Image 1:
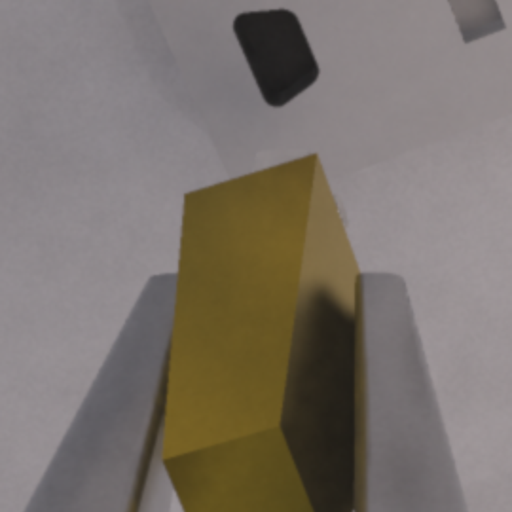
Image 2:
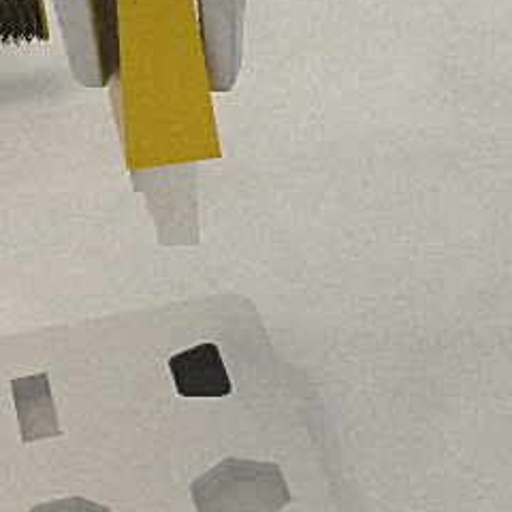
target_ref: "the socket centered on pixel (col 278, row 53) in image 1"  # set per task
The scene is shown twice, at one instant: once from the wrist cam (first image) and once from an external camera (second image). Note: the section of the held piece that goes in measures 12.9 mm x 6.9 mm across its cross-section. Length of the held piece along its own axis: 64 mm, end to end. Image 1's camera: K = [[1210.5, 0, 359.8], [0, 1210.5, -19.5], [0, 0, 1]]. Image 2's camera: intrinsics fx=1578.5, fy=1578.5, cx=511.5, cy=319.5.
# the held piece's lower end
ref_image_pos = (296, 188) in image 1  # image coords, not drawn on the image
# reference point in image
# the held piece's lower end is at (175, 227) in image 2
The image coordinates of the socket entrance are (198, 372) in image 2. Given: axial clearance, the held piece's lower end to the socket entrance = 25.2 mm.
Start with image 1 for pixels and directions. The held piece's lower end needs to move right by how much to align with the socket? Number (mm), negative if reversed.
-5.2
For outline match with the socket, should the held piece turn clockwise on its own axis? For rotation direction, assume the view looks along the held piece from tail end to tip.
No
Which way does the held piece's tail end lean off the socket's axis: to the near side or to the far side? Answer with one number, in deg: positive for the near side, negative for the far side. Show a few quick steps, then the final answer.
Tip at (296, 188)
50 mm back along its center line: (265, 417)
If it were straight, that would be at (269, 418)
The difference has a component of 0.0 px to the near side
At about 9.83 px/mm, that's 0.0 / 9.83 = 0.0 mm
Its tail end leans asin(0.0 / 50) = 0° that way
Answer: 0
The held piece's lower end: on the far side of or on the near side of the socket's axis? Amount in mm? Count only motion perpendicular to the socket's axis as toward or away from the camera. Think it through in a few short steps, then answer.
Image 1: tip at (296, 188), socket at (278, 53)
Image 2: tip at (175, 227), socket at (198, 372)
Let g be the gap along the axis, d the offset away from image 1's camera, and s the offset to the right in image 1
s ≈ 5.2 mm
In image 1 it looks 16.6 mm out along the axis: 0.31 g + 0.95 d - 0.04 s = 16.6
In image 2 it looks 26.1 mm out along the axis: 0.76 g + 0.6 d + 0.25 s = 26.1
Solving: g = 25.1 mm, d = 9.5 mm
Answer: Far side, 9.5 mm
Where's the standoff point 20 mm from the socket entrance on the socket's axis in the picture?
(269, 100)
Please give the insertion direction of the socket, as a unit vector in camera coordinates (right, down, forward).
[0.00, -0.25, 0.97]
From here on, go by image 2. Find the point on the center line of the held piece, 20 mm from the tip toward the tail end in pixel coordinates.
(164, 132)
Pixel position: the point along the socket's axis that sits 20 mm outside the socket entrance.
(189, 286)
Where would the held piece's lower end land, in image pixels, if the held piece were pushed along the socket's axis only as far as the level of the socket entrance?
(188, 335)
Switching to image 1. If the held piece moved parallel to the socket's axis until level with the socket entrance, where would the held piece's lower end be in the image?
(304, 118)
